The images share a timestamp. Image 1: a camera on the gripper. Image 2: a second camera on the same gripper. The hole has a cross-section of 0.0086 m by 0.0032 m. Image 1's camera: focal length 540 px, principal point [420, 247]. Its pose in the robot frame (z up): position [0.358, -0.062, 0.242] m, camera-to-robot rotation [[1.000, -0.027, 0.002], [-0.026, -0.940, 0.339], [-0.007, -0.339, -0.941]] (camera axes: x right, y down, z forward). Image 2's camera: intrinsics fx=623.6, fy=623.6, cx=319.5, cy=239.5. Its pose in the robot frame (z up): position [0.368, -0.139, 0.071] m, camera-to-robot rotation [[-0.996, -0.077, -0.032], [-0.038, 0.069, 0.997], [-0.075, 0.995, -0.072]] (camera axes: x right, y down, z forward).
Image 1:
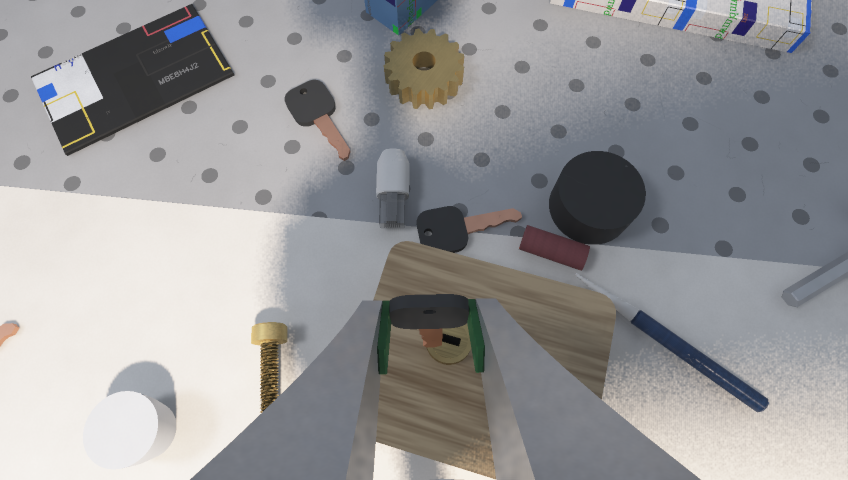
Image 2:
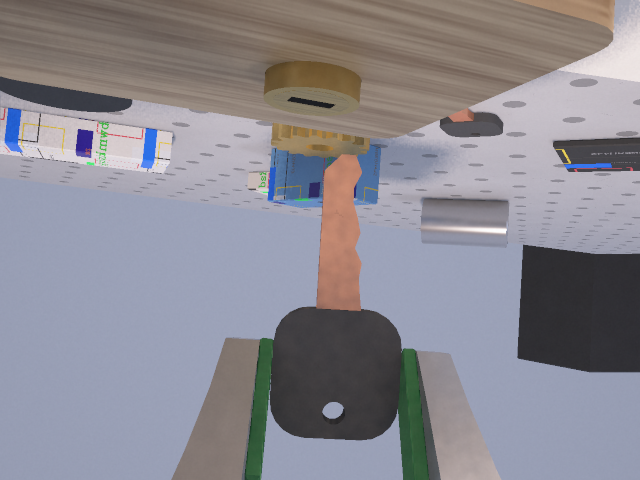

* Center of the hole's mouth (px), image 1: [449, 339]
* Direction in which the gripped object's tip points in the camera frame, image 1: [0.03, 0.40, 0.92]
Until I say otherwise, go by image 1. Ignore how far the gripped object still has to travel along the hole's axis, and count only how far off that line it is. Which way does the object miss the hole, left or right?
left
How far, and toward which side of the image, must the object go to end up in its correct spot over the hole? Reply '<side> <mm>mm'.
right 7.2mm
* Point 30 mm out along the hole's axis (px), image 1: [453, 323]
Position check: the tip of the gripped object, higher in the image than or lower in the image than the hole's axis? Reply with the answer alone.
Lower
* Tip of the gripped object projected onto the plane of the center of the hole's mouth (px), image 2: [352, 100]
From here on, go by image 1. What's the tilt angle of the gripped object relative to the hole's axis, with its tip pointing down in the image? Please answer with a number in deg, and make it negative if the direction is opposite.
+4
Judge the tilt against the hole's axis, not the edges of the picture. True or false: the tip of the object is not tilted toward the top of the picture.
True
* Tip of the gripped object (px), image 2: [348, 155]
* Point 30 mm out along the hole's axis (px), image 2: [298, 264]
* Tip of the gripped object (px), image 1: [430, 343]
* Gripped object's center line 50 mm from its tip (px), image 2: [331, 435]
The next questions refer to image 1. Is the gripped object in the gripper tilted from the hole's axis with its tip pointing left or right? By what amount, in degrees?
Right, 1 deg
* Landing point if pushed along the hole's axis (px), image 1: [430, 348]
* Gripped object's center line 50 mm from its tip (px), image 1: [428, 300]
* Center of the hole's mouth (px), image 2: [311, 102]
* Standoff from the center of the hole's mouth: 10.0 mm
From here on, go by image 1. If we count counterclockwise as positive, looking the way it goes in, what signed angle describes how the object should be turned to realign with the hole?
-17°
